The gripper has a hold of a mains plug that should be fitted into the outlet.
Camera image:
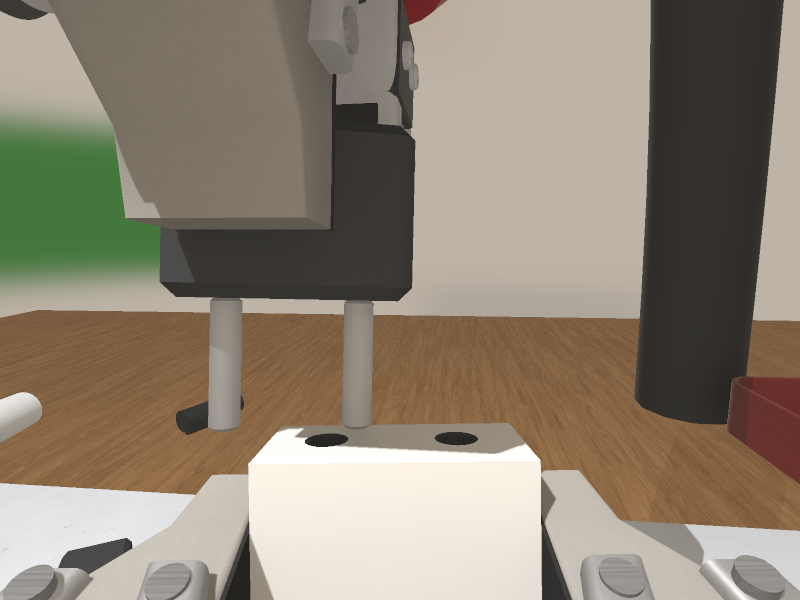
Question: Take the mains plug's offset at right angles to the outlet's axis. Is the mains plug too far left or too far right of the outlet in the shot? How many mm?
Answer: Left, 15 mm
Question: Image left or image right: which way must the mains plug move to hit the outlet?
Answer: Image right
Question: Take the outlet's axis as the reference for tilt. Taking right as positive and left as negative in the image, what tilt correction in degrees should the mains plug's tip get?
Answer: 2.0°
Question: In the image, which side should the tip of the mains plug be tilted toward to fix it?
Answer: Right
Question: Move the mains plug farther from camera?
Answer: No
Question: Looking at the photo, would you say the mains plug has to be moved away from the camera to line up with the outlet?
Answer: No
